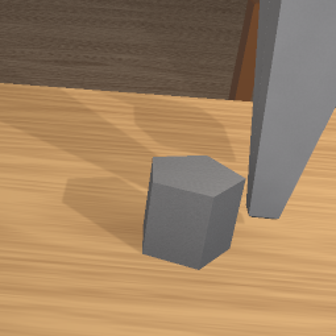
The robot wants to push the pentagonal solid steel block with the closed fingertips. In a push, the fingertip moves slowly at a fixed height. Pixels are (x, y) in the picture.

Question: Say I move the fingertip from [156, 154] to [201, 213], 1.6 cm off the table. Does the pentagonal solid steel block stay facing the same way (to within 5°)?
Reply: No

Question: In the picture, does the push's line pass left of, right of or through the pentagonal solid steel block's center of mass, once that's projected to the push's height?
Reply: Right of it

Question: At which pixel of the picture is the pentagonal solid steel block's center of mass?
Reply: [187, 209]
